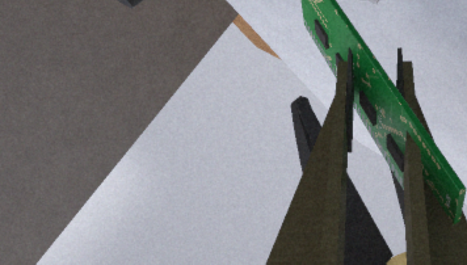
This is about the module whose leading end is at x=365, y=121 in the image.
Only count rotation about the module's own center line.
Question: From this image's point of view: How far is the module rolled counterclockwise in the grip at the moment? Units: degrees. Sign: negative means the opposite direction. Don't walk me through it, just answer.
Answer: +29
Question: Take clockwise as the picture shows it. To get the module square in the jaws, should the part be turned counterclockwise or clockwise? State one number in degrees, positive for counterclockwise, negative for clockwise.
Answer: -29
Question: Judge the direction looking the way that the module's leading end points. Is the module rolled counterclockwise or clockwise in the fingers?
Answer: counterclockwise
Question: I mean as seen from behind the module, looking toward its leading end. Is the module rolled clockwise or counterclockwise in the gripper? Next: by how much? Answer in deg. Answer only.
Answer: counterclockwise, 29°
